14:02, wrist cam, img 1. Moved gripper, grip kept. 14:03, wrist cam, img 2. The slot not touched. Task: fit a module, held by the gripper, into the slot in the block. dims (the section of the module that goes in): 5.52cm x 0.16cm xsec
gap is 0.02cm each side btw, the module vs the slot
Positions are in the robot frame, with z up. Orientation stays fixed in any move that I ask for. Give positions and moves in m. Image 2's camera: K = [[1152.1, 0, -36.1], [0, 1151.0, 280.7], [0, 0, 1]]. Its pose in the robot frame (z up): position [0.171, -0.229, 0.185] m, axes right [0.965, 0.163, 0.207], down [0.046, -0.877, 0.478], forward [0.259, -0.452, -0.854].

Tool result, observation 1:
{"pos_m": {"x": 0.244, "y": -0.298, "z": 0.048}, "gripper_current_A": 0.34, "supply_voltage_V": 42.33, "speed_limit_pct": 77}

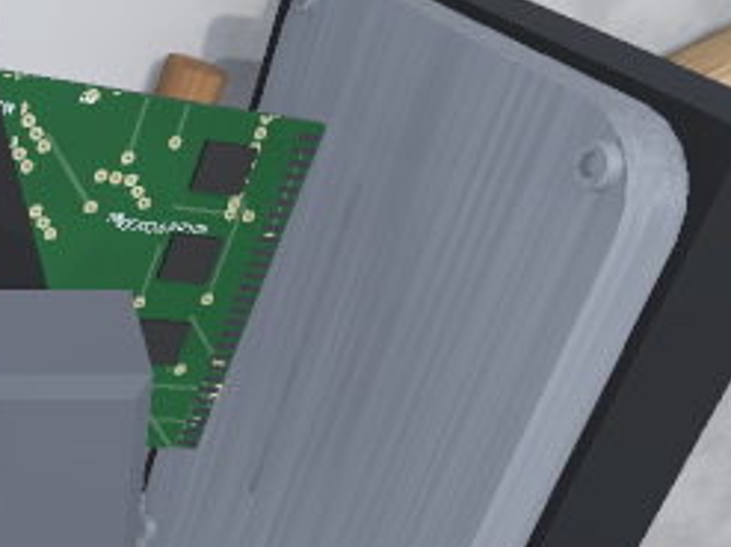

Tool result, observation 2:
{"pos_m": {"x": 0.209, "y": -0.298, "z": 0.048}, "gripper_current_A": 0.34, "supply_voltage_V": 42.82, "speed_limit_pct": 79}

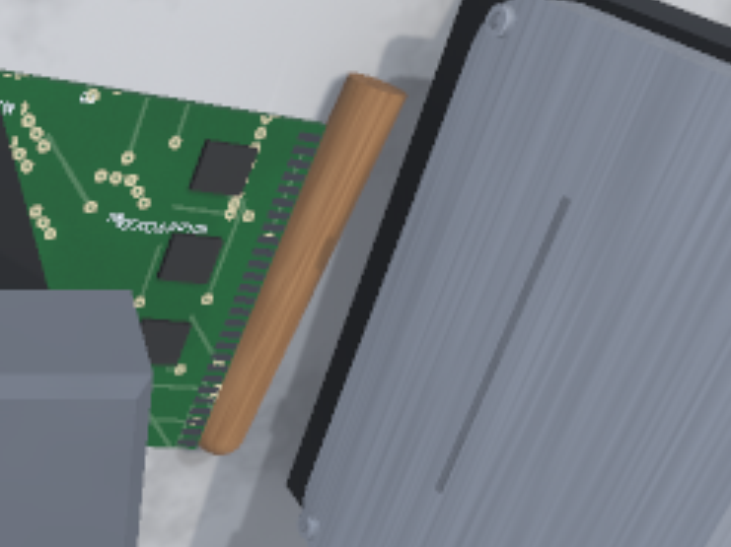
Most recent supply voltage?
42.82 V
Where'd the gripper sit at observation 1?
{"x": 0.244, "y": -0.298, "z": 0.048}
